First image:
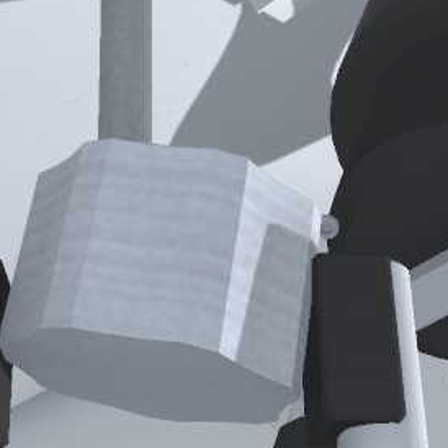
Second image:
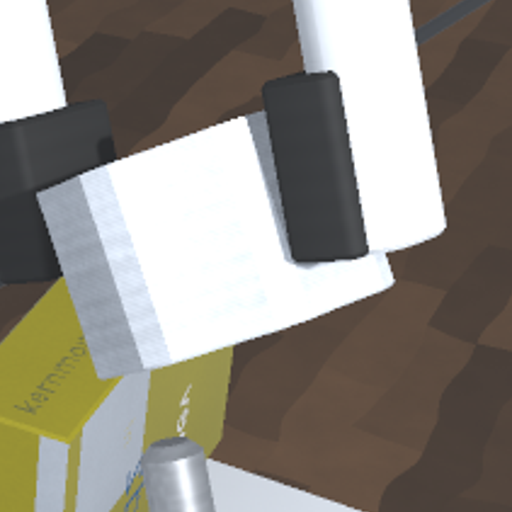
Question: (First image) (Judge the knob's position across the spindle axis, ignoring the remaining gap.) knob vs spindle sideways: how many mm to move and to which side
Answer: 5.3 mm, left

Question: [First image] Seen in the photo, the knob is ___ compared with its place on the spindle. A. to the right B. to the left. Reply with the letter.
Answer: A

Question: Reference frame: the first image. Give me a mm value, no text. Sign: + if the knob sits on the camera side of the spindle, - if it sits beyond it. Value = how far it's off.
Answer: 6.7

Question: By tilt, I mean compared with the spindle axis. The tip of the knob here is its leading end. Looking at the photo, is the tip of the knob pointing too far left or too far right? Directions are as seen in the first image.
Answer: It's pointing too far right.

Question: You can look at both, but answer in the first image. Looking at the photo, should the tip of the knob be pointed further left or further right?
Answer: It should be pointed further left.
